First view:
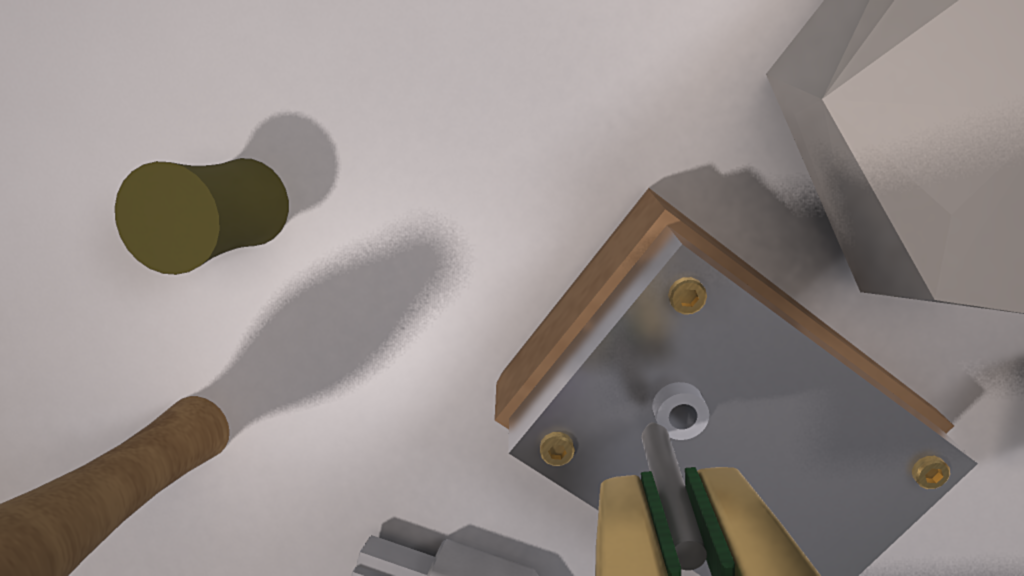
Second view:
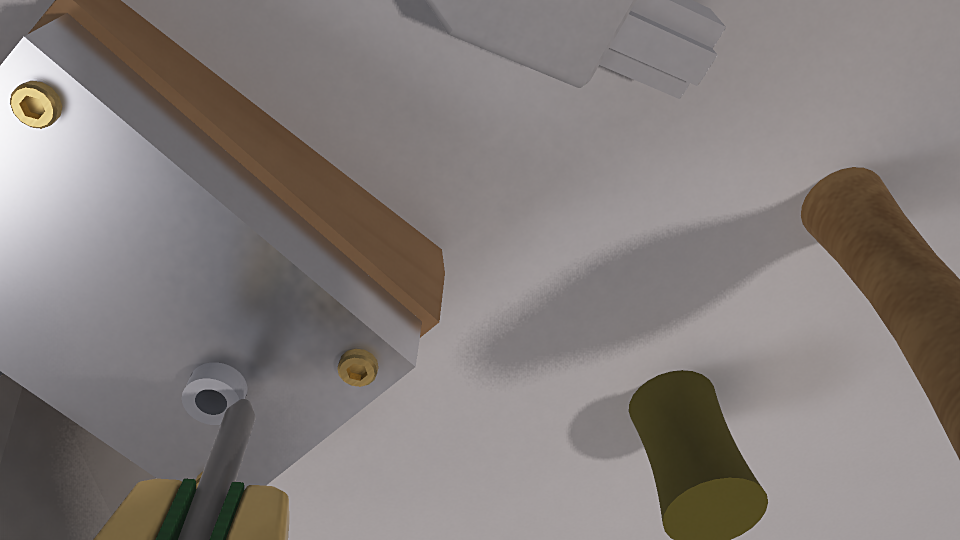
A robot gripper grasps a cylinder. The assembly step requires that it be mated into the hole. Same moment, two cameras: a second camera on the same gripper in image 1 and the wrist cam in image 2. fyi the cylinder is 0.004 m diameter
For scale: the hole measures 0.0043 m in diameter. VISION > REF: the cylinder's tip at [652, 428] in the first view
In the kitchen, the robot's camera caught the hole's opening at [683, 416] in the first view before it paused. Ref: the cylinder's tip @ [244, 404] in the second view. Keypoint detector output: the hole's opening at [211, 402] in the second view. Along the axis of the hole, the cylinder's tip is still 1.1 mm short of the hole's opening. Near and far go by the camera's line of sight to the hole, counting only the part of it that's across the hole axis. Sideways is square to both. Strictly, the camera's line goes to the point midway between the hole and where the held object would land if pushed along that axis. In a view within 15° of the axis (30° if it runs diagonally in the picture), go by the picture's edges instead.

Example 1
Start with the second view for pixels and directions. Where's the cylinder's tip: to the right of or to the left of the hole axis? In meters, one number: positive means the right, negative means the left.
0.0041
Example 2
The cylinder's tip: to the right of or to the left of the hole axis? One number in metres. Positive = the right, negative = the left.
0.0041
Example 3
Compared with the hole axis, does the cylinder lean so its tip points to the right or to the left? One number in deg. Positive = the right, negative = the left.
-2
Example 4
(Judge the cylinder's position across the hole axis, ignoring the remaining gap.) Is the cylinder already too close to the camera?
Yes
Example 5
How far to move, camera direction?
2.6 mm away from the camera.
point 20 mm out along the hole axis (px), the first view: [717, 494]
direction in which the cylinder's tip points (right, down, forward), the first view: [0.04, -0.32, 0.95]
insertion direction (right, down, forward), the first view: [0.00, -0.32, 0.95]
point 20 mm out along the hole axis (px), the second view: [161, 509]
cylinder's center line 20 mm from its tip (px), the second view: [205, 515]
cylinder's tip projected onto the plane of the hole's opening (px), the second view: [246, 399]
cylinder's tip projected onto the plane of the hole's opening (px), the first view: [651, 424]
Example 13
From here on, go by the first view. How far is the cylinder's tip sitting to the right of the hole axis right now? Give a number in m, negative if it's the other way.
-0.0048
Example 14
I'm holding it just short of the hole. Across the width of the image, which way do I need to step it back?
To the right.
